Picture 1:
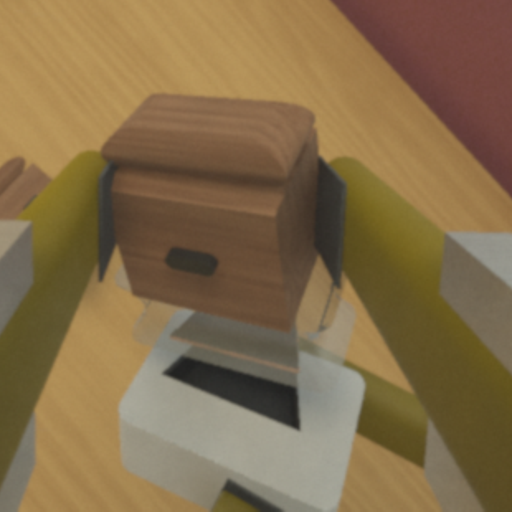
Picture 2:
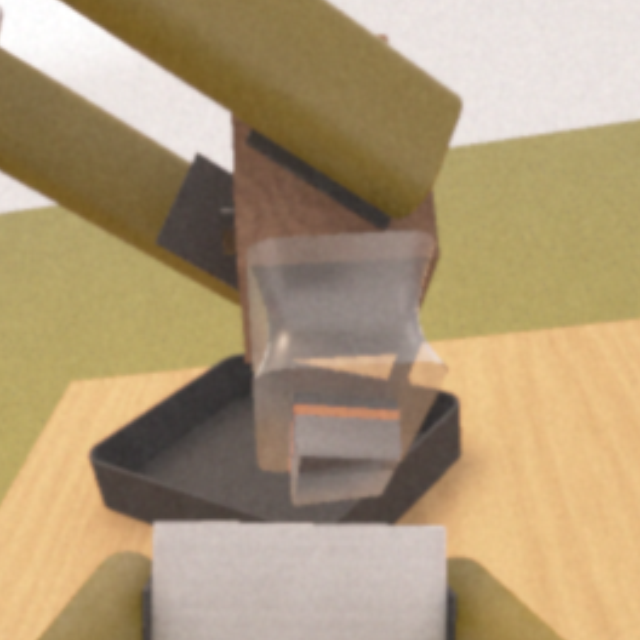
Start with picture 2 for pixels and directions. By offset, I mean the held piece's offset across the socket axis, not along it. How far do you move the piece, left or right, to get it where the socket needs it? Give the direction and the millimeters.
3 mm left

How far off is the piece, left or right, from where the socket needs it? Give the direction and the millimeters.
3 mm right

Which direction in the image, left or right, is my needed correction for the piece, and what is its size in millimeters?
Left, 3 mm

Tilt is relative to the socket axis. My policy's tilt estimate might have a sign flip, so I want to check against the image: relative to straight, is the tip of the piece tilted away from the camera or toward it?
The tip is tilted toward the camera.

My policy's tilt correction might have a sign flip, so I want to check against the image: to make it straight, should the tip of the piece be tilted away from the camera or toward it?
The tip should be tilted away from the camera.

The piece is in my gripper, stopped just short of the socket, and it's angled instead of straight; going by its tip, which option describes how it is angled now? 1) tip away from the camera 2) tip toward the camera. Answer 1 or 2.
2

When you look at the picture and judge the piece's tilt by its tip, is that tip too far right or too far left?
The tip is too far right.

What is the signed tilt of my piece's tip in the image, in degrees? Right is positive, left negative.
4.6°

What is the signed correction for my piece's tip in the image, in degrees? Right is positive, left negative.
-4.6°
